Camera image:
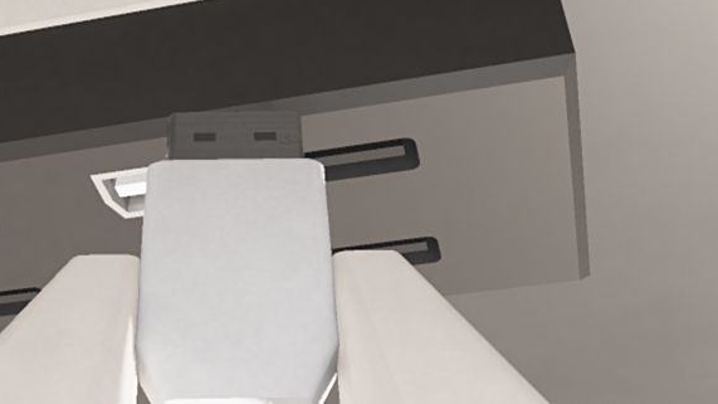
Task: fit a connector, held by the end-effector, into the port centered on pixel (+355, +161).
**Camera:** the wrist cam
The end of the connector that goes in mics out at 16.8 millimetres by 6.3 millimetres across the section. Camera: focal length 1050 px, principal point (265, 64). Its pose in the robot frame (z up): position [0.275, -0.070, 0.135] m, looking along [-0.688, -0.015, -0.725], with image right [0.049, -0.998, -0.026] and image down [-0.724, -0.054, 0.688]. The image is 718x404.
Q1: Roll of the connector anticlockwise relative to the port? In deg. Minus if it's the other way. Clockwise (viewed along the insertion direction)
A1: -15
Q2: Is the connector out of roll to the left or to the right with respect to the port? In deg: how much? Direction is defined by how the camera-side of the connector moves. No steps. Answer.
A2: right, 15 deg
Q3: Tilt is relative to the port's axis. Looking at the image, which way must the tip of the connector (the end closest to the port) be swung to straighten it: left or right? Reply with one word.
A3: right
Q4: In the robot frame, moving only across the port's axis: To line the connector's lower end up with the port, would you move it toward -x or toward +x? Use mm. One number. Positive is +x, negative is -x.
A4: -9.0
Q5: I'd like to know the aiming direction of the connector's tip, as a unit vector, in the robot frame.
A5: [-0.01, 0.06, -1.00]
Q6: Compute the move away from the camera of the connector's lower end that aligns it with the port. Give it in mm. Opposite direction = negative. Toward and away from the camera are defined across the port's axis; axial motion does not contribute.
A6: 10.1
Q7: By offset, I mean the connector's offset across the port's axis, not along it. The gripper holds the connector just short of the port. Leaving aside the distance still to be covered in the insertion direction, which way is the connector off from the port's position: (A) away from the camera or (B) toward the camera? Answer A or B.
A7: B
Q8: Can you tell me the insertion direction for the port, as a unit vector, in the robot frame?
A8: [0.00, 0.00, -1.00]
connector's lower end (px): (234, 127)
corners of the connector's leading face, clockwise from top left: (167, 111), (301, 109), (299, 143), (170, 145)
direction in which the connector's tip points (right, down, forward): [-0.03, -0.69, 0.73]
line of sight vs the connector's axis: 47 deg
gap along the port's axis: 3.3 mm
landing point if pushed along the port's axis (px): (236, 109)
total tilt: 3 deg
